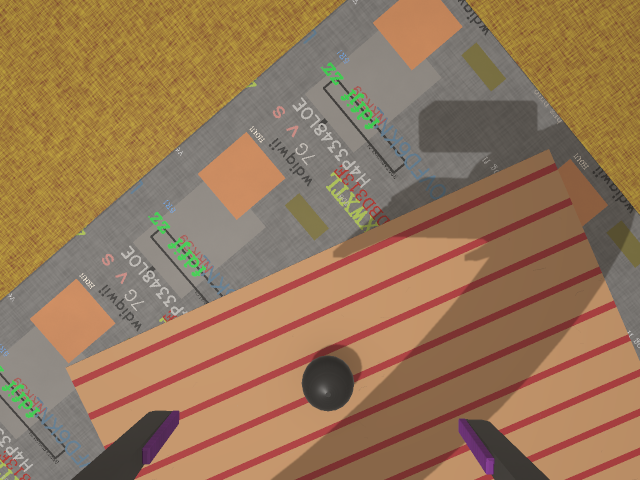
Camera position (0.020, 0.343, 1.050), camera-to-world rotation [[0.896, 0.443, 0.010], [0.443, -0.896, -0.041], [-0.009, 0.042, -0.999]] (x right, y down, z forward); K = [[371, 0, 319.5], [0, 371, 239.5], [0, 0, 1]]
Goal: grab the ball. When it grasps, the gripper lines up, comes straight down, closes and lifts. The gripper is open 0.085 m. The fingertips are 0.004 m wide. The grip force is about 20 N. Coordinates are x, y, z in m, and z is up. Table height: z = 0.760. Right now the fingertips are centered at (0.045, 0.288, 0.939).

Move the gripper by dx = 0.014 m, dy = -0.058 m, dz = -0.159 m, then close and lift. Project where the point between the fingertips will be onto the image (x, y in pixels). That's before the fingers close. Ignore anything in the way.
(304, 383)

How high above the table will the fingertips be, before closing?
0.019 m

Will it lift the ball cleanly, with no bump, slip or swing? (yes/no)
yes
